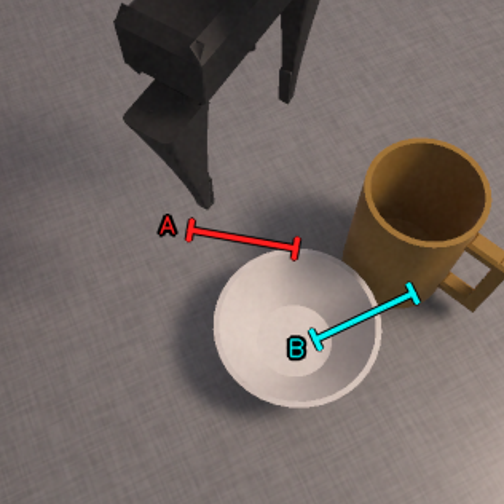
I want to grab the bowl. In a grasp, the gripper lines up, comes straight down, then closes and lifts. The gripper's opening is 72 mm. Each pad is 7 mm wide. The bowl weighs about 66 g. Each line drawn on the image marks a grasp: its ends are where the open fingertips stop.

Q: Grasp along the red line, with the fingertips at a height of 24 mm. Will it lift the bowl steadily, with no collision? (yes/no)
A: no
